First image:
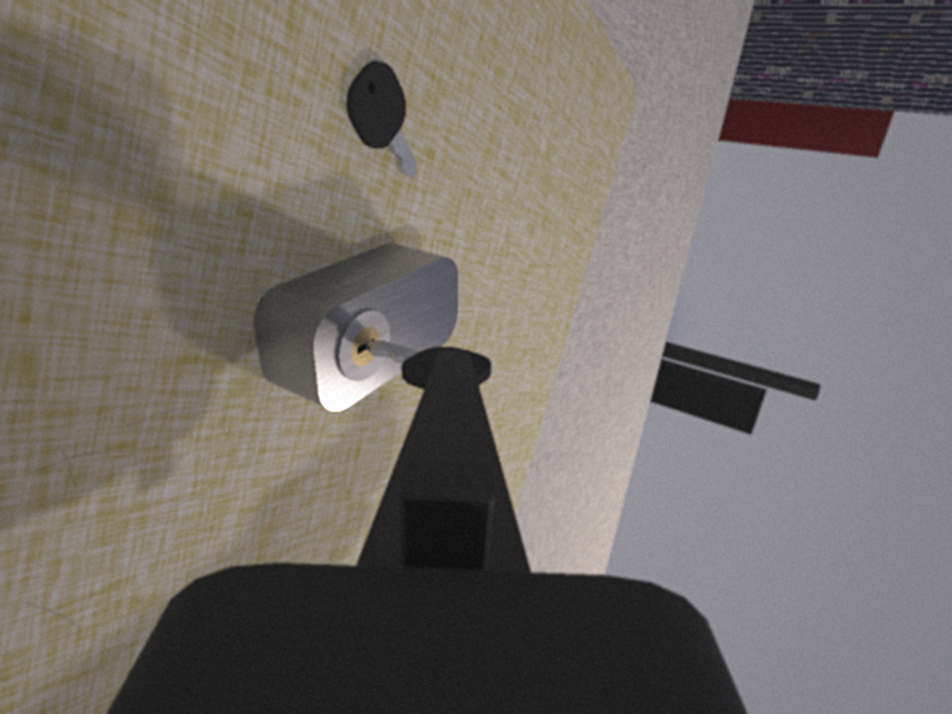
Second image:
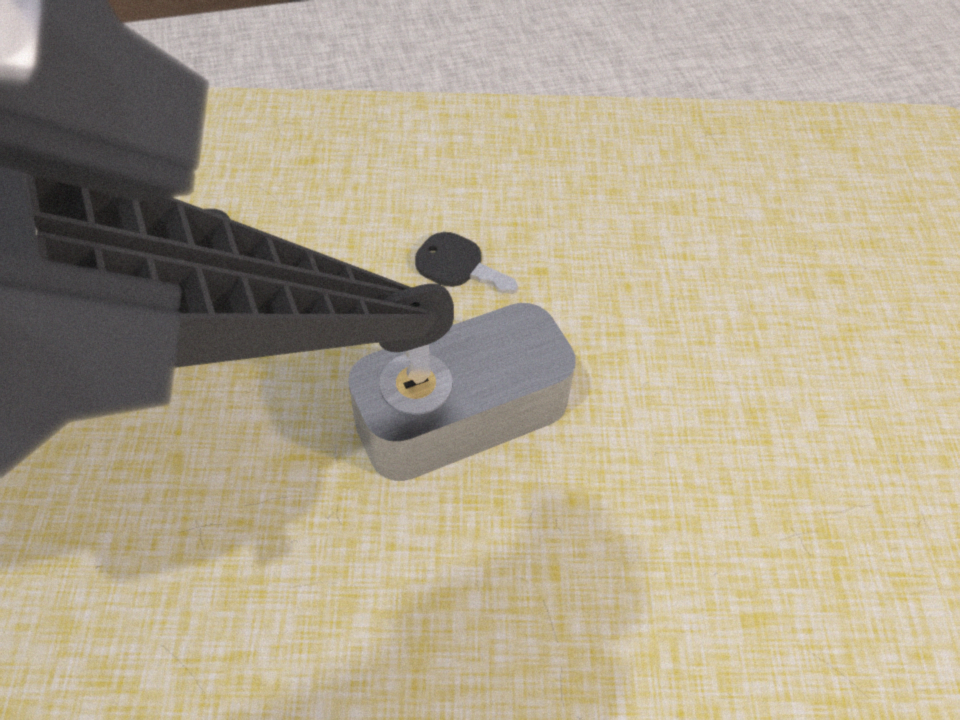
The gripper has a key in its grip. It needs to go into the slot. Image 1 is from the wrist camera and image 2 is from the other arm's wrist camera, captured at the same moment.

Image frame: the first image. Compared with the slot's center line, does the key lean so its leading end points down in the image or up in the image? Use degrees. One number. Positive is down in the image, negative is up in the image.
2

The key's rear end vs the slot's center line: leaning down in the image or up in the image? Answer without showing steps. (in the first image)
Up

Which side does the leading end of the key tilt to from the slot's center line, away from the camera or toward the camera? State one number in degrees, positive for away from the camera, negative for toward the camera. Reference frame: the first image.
2

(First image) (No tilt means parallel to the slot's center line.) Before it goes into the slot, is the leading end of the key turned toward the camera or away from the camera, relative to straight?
away

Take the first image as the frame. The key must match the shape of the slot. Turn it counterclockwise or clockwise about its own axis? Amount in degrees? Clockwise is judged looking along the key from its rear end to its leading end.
3° counterclockwise
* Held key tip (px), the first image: (368,345)
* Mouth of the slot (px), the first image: (365,346)
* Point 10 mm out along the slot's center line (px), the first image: (387,354)
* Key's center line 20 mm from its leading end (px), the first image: (413,358)
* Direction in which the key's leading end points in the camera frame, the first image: [-0.84, -0.25, 0.49]
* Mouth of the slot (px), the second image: (416,381)
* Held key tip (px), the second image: (418,380)
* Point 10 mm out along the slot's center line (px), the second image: (415,365)
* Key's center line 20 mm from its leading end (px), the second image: (416,345)
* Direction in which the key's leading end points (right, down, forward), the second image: [-0.01, 0.62, 0.79]
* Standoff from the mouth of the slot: 0.2 mm
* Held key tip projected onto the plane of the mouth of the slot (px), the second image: (418,380)
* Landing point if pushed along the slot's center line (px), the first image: (368,345)
